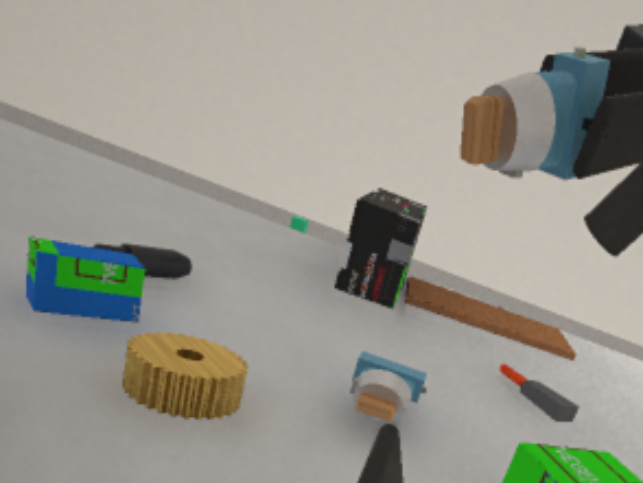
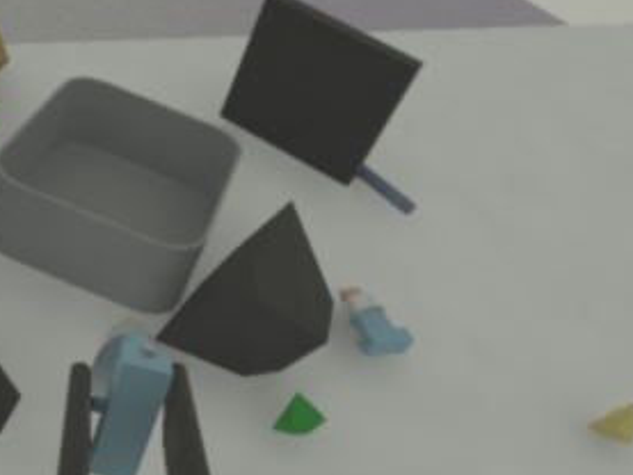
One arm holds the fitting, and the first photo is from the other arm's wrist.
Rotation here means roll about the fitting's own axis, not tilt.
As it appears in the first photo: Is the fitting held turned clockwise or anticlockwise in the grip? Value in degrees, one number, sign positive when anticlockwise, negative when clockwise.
+15
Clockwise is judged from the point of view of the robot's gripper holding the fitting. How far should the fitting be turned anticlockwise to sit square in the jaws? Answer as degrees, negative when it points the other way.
+15
